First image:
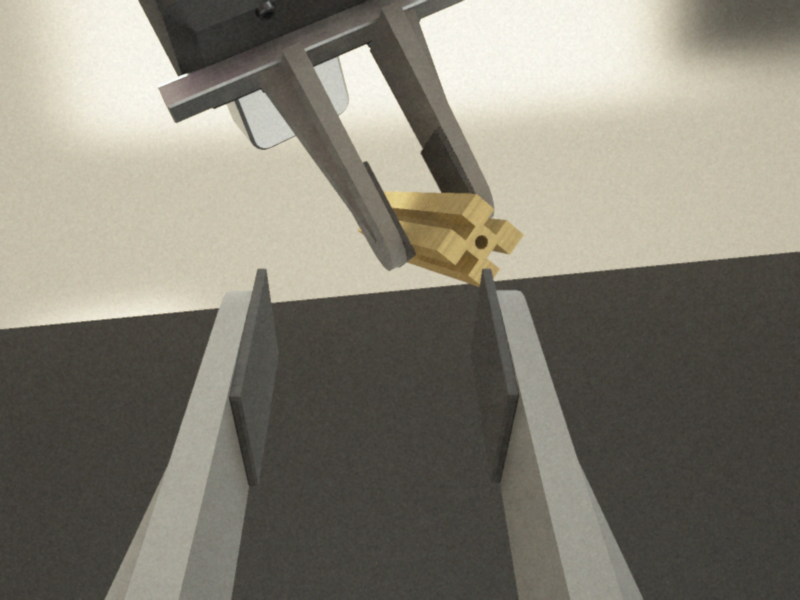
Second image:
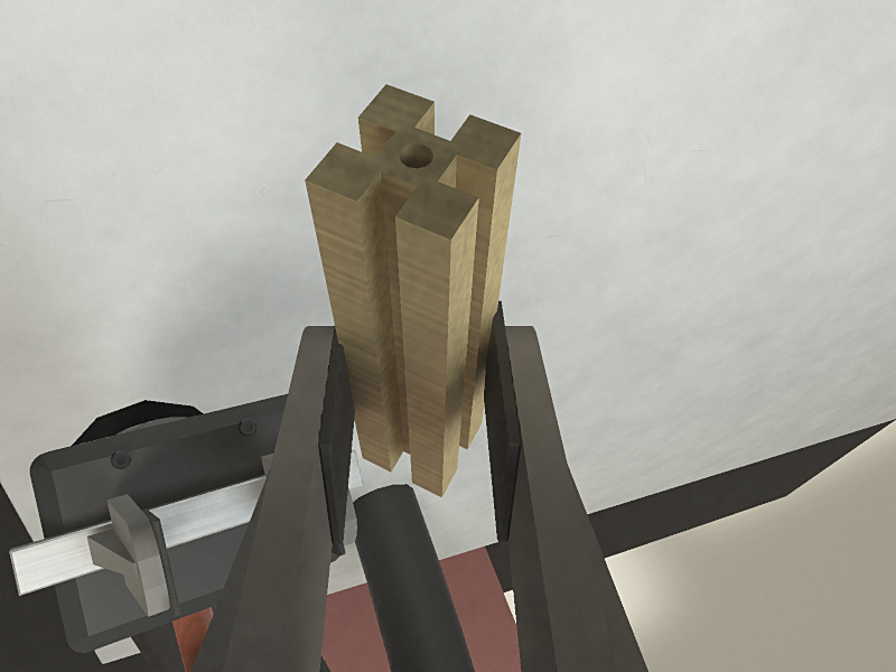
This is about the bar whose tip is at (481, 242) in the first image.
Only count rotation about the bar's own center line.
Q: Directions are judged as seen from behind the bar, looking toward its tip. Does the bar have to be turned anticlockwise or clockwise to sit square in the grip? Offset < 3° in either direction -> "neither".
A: Anticlockwise
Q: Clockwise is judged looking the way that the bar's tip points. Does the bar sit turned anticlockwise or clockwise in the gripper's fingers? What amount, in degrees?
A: 28° clockwise
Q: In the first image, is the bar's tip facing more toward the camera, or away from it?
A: Toward
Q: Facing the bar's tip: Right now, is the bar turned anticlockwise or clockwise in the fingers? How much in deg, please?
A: 28° anticlockwise
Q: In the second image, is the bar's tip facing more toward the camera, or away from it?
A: Away
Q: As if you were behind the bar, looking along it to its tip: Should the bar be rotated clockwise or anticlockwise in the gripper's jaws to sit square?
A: Anticlockwise
